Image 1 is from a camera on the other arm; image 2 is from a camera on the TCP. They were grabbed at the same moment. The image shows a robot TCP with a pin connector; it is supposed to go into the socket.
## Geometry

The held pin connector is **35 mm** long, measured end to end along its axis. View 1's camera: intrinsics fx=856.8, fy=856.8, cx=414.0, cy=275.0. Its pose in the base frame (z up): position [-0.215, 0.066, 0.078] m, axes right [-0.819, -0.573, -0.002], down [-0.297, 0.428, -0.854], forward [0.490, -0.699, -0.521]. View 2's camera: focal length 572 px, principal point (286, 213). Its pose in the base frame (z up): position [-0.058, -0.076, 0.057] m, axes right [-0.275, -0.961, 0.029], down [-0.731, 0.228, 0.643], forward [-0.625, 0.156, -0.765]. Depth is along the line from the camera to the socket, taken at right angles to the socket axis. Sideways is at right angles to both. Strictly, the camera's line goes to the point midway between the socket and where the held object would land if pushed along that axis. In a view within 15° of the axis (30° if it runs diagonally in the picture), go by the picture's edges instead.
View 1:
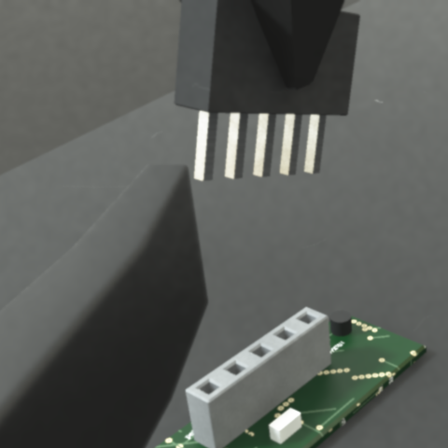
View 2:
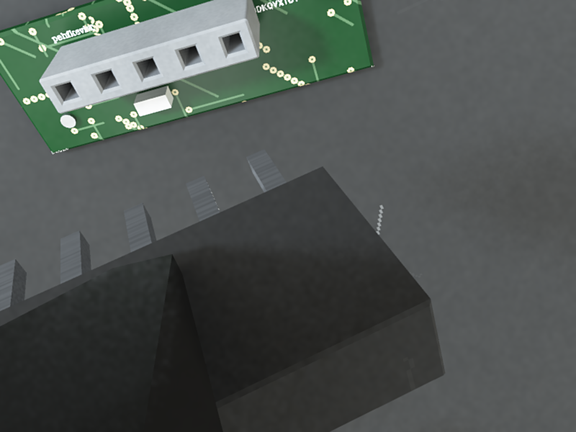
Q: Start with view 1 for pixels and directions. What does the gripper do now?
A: Tilt the pin connector's back end 12 deg to the left and 14 deg nearer to the camera, pivoting on its leading end. Move the pin connector 4.2 mm to the left and 3.5 mm nearer to the camera. Then slide it straight in.
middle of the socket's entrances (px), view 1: (261, 349)
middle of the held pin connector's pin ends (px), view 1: (261, 175)
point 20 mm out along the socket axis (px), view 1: (252, 274)
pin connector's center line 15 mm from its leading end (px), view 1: (269, 102)
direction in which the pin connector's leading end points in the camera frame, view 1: [-0.15, 0.95, 0.26]
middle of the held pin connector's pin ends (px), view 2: (137, 214)
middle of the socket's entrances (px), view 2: (147, 69)
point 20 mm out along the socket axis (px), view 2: (127, 129)
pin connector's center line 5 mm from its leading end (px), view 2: (142, 237)
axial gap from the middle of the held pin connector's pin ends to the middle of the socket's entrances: 41.4 mm
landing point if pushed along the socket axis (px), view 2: (177, 62)
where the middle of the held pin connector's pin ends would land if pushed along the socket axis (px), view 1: (278, 338)
